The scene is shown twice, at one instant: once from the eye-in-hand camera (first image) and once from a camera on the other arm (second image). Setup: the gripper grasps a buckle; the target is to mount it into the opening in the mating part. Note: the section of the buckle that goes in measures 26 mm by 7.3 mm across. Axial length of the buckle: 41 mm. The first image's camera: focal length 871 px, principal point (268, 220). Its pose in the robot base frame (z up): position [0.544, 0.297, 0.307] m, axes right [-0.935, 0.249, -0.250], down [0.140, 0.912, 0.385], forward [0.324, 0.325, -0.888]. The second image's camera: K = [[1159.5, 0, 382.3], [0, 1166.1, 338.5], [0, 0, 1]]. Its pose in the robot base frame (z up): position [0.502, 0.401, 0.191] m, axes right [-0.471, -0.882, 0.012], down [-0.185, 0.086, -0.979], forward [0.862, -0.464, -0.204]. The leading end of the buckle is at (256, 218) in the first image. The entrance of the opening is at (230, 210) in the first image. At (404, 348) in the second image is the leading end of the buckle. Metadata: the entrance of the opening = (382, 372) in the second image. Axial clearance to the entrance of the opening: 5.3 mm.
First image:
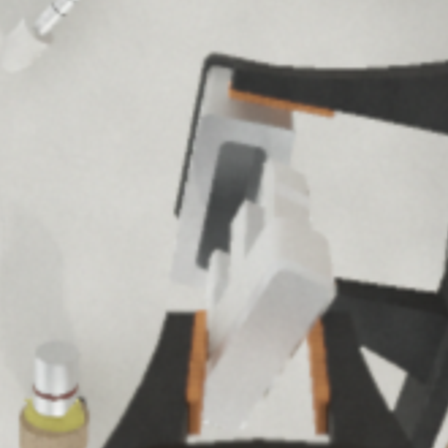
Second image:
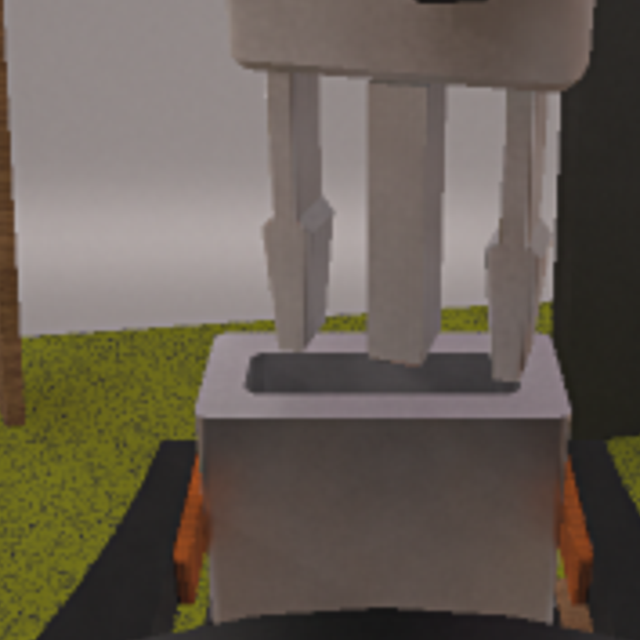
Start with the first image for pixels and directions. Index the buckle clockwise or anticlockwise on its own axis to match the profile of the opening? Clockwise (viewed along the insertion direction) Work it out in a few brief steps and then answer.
Across its tip, its midline runs from (239, 210) to (274, 226)
Matched to the opening, that would run from (237, 214) to (276, 222)
So it's rolled about 16° clockwise
Final answer: anticlockwise

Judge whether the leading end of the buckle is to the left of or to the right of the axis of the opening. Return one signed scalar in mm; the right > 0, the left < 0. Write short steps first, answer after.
Tip at (256, 218), opening at (230, 210)
Gap along the axis ≈ 5.3 mm
Pushed straight in, it lands at (257, 205)
Its miss has a component of 26.8 px to the right
Scale that way ≈ 5.34 px/mm
Offset = 26.8 / 5.34 = 5.0 mm
Final answer: 5.0

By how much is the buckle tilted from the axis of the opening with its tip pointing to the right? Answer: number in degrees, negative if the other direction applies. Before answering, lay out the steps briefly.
Tip at (256, 218)
30 mm back along its center line: (256, 309)
If it were straight, that would be at (256, 309)
The difference has a component of 0.0 px to the right
At about 6.62 px/mm, that's 0.0 / 6.62 = 0.0 mm
Its tail end leans asin(0.0 / 30) = 0° that way
Final answer: 0

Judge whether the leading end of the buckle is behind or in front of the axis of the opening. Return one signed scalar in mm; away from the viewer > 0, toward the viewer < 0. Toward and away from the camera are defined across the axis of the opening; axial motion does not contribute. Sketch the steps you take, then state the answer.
The first image: tip at (256, 218), opening at (230, 210)
The second image: tip at (404, 348), opening at (382, 372)
Let g be the gap along the axis, d the offset away from the first image's camera, and s the offset to the right in the first image
s ≈ 5.0 mm
In the first image it looks 1.1 mm out along the axis: 0.45 g + 0.89 d - 0.03 s = 1.1
In the second image it looks 2.3 mm out along the axis: 0.87 g - 0.09 d - 0.48 s = 2.3
Solving: g = 5.3 mm, d = -1.3 mm
Final answer: -1.3

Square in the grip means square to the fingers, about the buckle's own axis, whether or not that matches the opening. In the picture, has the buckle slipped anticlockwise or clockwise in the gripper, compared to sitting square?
clockwise

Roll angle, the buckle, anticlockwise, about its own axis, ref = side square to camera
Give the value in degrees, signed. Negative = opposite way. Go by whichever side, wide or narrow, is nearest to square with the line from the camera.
-28
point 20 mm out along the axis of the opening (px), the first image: (226, 264)
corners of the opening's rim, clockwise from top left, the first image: (221, 139), (269, 148), (238, 276), (193, 268)
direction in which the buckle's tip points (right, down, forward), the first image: [-0.01, -0.46, 0.89]
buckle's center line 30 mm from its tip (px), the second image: (408, 29)
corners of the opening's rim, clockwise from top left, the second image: (251, 352), (514, 352), (523, 394), (242, 394)
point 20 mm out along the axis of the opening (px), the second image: (382, 184)
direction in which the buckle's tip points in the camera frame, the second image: [0.00, 0.89, 0.46]
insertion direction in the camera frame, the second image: [0.00, 0.89, 0.46]
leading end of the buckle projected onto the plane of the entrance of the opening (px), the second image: (404, 396)

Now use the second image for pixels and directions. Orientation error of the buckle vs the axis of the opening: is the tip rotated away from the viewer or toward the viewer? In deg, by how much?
0 degrees
